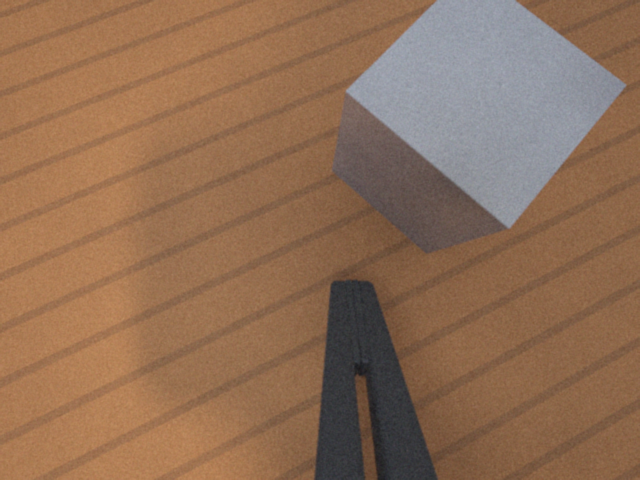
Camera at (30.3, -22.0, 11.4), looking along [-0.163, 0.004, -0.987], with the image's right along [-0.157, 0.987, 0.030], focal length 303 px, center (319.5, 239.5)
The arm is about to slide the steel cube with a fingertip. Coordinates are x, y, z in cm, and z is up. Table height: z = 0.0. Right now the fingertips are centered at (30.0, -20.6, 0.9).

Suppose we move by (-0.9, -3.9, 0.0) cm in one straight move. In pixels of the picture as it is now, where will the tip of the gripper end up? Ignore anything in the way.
(242, 244)

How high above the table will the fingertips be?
0.9 cm

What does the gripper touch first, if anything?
Nothing

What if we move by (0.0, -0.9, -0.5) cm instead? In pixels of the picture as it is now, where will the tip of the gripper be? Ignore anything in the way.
(324, 283)

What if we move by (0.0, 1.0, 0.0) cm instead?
(378, 292)
